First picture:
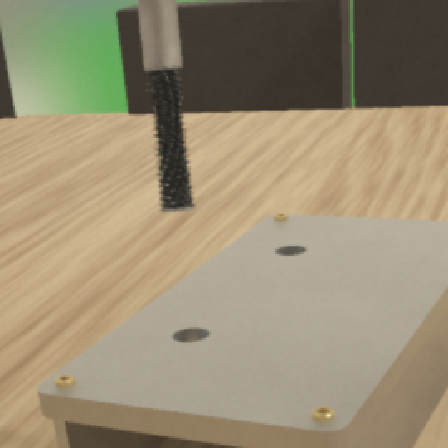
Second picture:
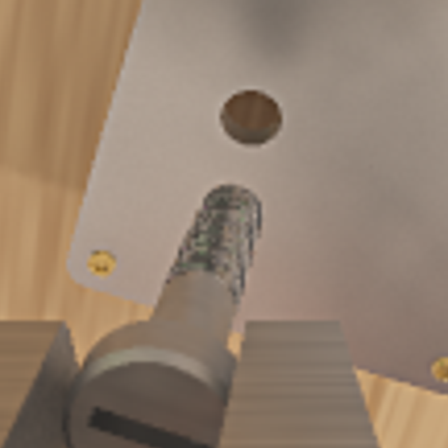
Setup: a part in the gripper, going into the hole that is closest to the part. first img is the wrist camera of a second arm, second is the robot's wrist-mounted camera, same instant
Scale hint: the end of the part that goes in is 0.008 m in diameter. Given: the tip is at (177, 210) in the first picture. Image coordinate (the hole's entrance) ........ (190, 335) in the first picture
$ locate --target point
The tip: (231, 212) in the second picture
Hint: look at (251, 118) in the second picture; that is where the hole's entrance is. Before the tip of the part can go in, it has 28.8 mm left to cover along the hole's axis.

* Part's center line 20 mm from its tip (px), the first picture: (167, 111)
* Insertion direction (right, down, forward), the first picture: [0.08, 0.86, 0.50]
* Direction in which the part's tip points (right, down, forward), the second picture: [0.01, -0.45, 0.89]
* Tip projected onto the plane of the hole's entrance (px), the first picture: (190, 334)
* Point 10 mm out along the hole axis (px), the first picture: (186, 293)
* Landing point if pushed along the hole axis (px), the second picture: (251, 118)
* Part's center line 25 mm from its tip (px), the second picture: (202, 293)
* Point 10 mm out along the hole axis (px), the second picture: (245, 147)
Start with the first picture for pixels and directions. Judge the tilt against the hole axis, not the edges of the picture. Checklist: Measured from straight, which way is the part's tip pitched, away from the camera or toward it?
The tip is pitched 9° toward the camera.
